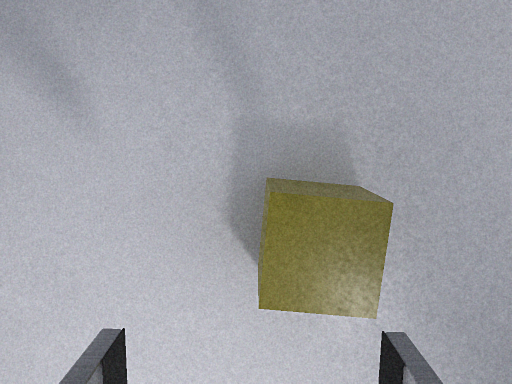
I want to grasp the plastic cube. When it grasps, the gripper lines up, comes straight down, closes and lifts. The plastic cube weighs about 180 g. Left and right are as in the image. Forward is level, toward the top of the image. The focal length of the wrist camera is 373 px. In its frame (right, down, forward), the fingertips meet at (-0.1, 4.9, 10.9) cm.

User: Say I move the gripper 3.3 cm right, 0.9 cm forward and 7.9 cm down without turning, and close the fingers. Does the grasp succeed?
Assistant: Yes

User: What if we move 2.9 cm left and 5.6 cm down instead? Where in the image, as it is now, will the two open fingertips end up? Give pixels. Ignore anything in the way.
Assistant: (103, 282) and (271, 284)

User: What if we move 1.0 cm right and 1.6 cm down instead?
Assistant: (172, 329) and (393, 331)
